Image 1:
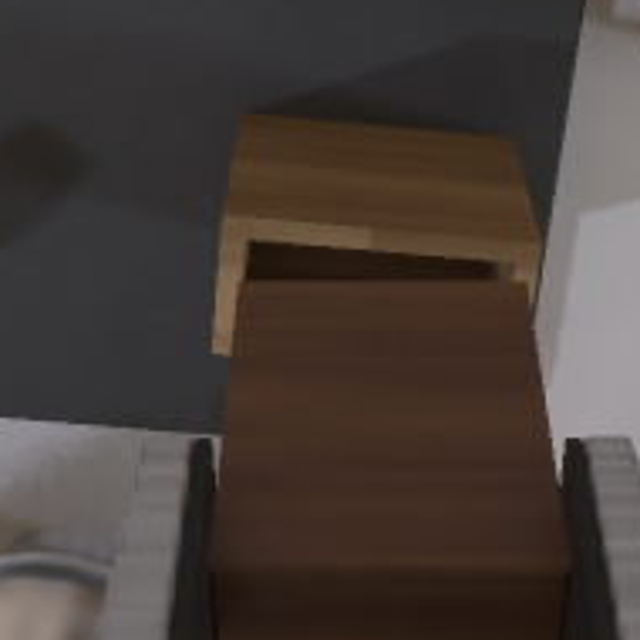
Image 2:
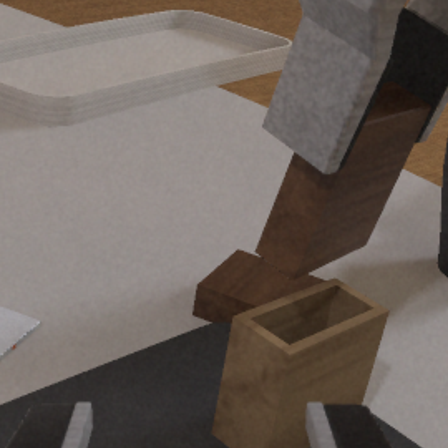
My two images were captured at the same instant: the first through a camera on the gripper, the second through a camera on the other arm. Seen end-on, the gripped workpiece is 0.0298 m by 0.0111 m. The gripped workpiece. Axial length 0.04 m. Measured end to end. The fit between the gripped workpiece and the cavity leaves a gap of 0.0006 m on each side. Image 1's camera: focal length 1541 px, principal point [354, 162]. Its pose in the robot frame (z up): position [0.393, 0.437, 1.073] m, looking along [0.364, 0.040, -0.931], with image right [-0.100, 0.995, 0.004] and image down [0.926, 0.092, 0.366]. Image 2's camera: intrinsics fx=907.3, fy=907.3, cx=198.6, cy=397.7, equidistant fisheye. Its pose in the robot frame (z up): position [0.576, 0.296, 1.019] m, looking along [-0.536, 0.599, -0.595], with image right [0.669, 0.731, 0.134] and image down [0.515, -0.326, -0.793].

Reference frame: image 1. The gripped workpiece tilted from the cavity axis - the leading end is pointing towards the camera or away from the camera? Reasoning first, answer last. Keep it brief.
If it were straight, the gripped workpiece would be seen about 27° from end-on
It's seen about 38° from end-on
Its tail end leans 38 - 27 = 11° away from the camera, so its leading end points towards the camera
=> Towards
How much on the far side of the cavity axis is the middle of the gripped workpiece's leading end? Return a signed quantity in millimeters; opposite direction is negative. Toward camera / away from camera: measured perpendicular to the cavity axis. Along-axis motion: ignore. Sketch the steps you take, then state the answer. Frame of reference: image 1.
Image 1: leading end at [382, 321], cavity at [374, 299]
Image 2: leading end at [312, 249], cavity at [314, 313]
Let g be the gap along the axis, d the offset away from image 1's camera, and s the offset to the right in image 1
s ≈ 0.7 mm
In image 1 it looks 2.4 mm out along the axis: 0.45 g + 0.89 d = 2.4
In image 2 it looks 14.0 mm out along the axis: 0.87 g - 0.22 d + 0.44 s = 14.0
Solving: g = 14.6 mm, d = -4.7 mm
=> -4.7
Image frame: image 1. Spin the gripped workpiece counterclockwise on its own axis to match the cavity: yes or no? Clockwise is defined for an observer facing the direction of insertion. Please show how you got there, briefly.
Across its leading end, its midline runs from [245, 321] to [519, 321]
Matched to the cavity, that would run from [245, 310] to [517, 332]
So it's rolled about 6° counterclockwise
=> No
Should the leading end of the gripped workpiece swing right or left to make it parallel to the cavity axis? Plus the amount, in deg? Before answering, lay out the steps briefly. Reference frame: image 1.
Leading end at [382, 321]
30 mm back along its center line: [387, 532]
If it were straight, that would be at [389, 480]
The difference has a component of 3.9 px left
At about 11.35 px/mm, that's 3.9 / 11.35 = 0.3 mm
Its tail end leans asin(0.3 / 30) = 1° that way, so its leading end points right
=> Left, 1 degree
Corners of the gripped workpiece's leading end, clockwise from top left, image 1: [243, 282], [522, 282], [516, 359], [246, 359]
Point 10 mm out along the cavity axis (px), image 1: [376, 340]
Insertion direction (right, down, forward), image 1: [0.00, -0.37, 0.93]
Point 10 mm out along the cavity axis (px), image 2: [323, 276]
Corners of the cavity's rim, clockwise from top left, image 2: [250, 318], [336, 285], [374, 308], [289, 345]
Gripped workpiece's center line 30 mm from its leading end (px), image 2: [360, 139]
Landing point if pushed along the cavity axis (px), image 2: [300, 303]
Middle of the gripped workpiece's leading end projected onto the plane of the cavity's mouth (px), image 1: [379, 262]
